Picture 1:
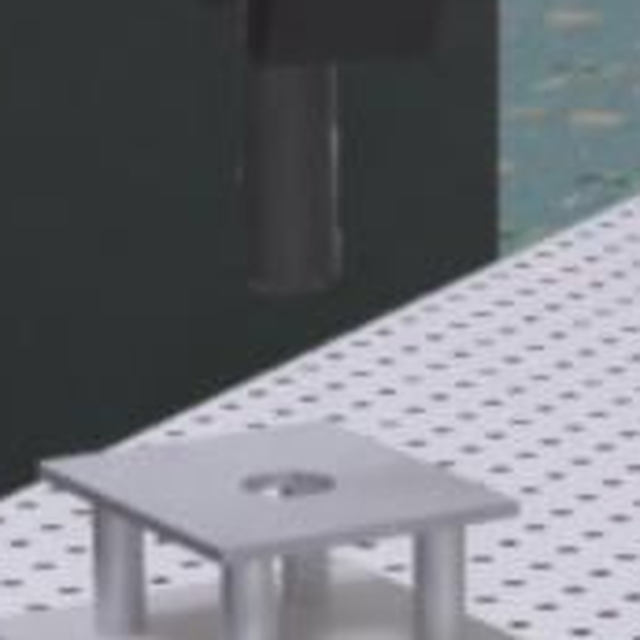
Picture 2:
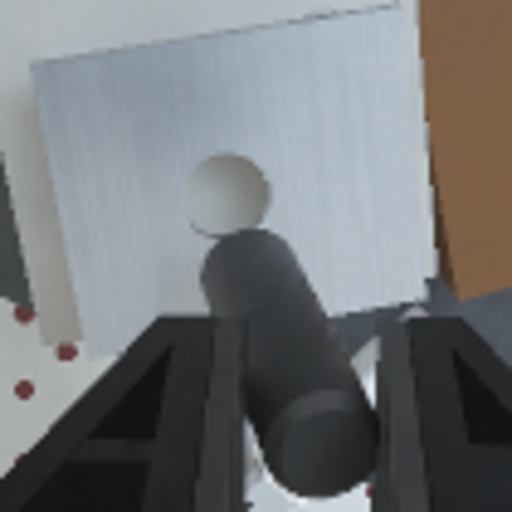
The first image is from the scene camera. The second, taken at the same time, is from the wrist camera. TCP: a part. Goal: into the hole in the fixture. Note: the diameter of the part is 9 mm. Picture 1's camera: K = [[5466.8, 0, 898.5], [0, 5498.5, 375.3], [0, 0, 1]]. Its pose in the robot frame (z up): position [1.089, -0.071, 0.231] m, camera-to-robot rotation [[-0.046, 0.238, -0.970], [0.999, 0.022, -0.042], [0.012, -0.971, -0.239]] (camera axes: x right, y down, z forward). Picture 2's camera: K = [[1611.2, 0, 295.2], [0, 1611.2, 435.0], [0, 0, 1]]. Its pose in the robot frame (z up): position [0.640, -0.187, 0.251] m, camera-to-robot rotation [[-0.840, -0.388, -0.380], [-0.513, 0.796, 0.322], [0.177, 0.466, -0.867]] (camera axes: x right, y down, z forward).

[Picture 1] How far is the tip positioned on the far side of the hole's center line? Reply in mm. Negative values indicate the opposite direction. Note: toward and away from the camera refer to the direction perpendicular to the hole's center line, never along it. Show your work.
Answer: Picture 1: tip at (290, 286), hole at (289, 483)
Picture 2: tip at (248, 270), hole at (226, 197)
Let g be the gap along the axis, d the offset away from picture 1's camera, and s the offset to the right in picture 1
s ≈ 0.4 mm
In picture 1 it looks 18.4 mm out along the axis: 0.97 g + 0.26 d = 18.4
In picture 2 it looks -0.7 mm across the axis (right is positive): 0.74 d - 0.68 s = -0.7
Solving: g = 19.1 mm, d = -0.6 mm
So: -0.6
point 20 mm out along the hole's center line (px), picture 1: (286, 276)
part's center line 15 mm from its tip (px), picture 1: (287, 127)
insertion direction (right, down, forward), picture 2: [-0.18, -0.47, 0.87]
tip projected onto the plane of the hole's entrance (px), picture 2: (219, 199)
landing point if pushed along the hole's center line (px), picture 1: (293, 485)
